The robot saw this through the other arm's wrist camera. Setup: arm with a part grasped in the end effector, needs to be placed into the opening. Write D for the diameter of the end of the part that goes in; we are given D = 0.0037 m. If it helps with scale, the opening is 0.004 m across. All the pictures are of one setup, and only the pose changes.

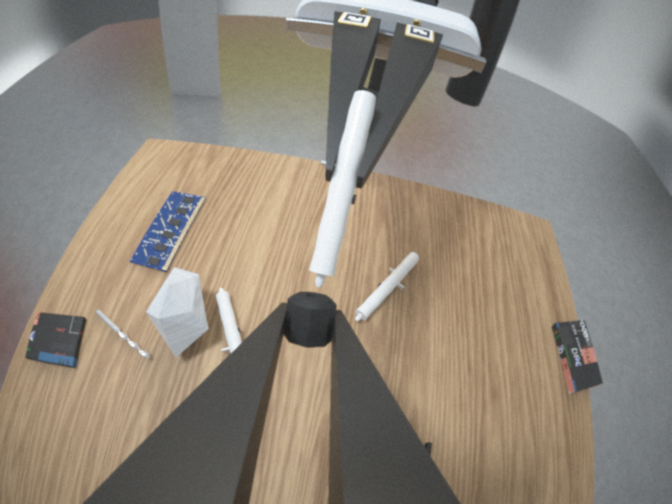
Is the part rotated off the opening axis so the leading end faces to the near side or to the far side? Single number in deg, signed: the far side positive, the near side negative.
-6.3
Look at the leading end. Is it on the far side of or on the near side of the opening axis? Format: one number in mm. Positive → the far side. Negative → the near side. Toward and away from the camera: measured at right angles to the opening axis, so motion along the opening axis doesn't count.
-2.2
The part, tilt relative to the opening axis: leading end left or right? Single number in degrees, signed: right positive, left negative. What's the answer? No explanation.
-5.7
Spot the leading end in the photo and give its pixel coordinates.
(318, 286)

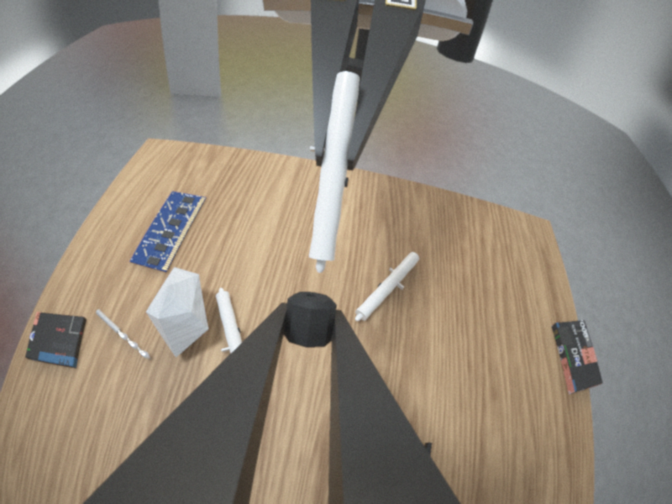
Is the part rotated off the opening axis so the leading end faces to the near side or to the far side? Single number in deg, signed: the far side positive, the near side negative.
-1.8
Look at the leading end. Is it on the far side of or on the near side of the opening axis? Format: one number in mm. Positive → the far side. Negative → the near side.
0.2
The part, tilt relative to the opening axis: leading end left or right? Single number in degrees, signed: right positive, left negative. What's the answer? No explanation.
0.0
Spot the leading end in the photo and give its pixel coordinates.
(319, 272)

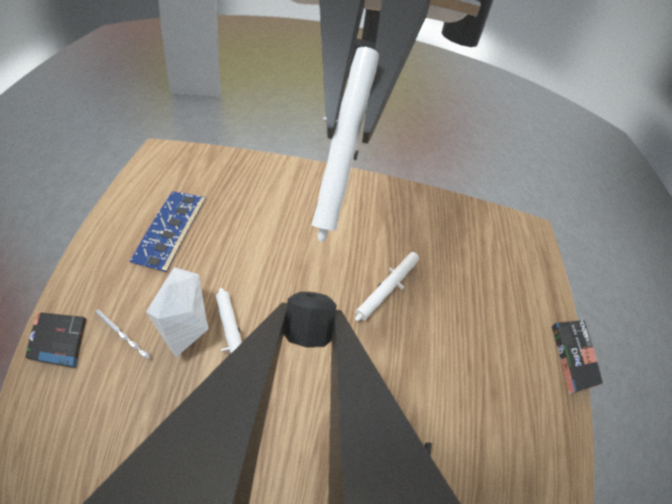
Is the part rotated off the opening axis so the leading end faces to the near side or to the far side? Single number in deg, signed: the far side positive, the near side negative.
2.5
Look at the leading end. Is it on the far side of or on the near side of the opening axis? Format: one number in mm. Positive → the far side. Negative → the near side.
3.0
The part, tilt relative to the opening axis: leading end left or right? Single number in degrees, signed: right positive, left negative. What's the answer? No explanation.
-5.3
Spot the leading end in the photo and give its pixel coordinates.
(321, 241)
